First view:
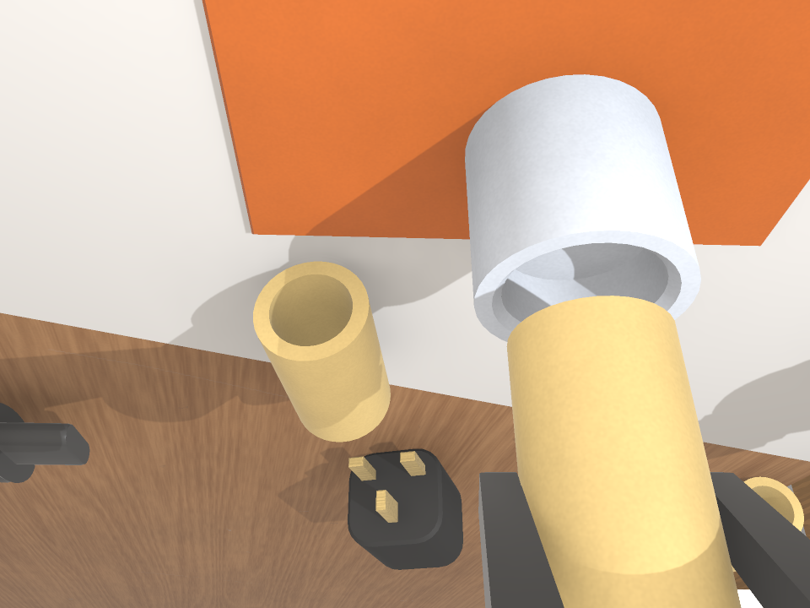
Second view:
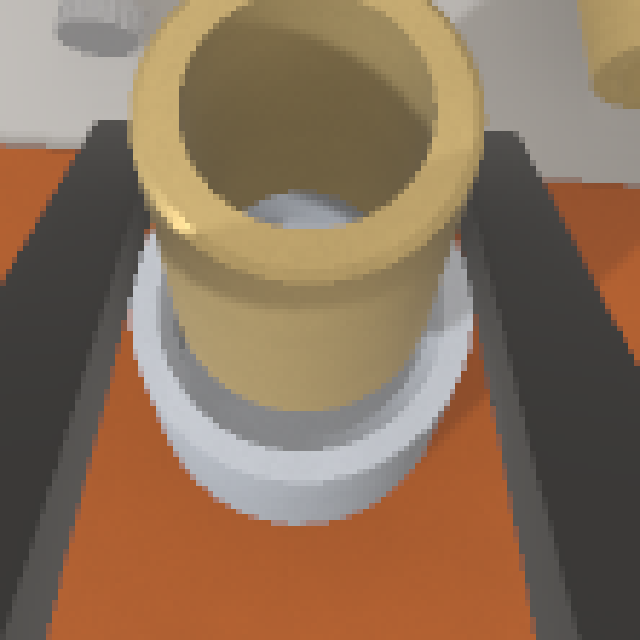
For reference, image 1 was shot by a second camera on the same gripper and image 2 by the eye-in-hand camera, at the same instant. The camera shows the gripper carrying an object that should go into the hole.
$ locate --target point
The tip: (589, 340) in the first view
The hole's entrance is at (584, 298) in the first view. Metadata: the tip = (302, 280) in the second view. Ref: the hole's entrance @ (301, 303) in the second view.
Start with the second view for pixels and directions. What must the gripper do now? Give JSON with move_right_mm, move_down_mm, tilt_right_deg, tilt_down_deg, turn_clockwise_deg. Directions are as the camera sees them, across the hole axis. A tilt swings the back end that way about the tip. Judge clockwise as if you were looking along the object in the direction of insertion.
{"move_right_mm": -0.1, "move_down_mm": 0.5, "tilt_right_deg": 0, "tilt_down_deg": 0, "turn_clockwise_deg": 0}
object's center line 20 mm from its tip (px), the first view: (605, 440)
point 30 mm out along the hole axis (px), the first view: (607, 443)
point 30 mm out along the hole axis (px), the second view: (303, 230)
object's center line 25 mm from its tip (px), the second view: (304, 214)
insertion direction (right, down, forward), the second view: [0.00, 0.47, 0.88]
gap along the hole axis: 9 mm
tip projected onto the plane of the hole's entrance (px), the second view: (302, 300)
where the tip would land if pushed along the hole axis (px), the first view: (583, 300)
